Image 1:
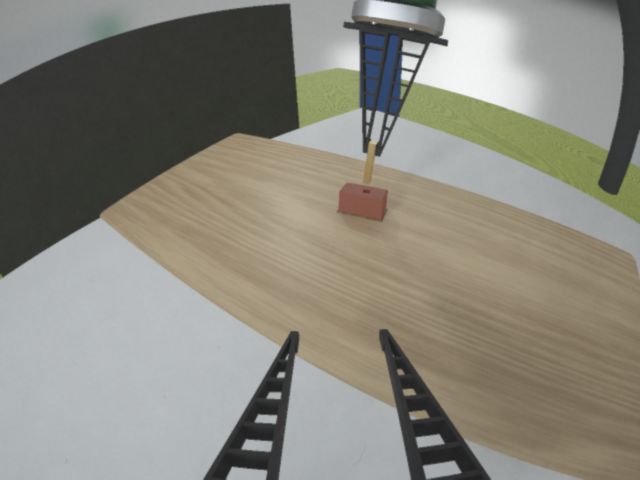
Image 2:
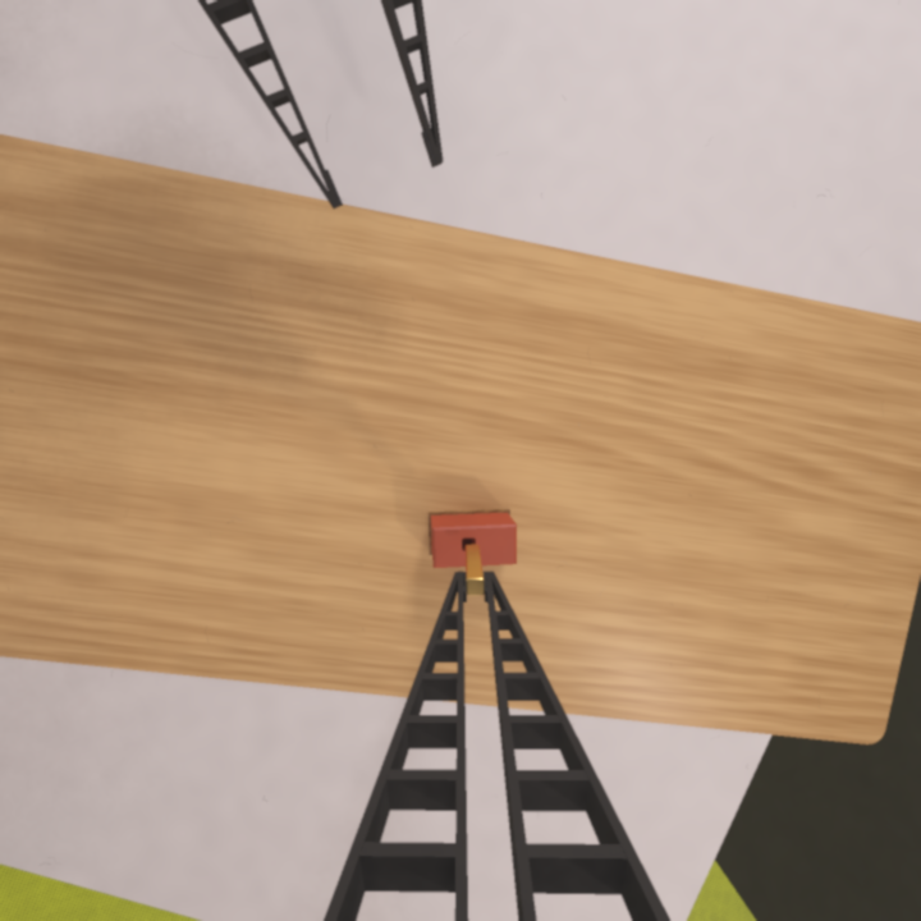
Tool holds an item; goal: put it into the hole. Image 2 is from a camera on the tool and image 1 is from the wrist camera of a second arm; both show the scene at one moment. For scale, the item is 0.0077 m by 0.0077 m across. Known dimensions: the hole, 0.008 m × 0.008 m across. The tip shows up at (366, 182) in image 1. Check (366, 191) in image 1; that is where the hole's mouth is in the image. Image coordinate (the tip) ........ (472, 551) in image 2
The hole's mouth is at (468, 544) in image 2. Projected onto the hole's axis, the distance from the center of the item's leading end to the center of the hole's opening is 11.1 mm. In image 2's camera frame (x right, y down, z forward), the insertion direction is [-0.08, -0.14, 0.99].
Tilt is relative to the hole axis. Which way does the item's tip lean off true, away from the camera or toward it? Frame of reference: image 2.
Away

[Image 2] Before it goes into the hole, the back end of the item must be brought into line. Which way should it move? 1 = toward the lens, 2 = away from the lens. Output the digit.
2

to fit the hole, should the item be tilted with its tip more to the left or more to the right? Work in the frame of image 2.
left
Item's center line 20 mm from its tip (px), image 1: (369, 165)
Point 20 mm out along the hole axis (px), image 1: (367, 174)
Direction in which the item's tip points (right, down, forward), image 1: [-0.06, 0.75, 0.66]
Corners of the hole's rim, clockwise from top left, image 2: (461, 538), (475, 537), (475, 550), (462, 551)
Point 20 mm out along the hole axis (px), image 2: (473, 558)
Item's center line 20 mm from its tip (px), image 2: (473, 564)
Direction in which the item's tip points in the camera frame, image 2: [0.03, -0.10, 0.99]
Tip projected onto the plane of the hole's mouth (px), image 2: (469, 544)
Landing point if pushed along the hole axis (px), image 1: (366, 191)
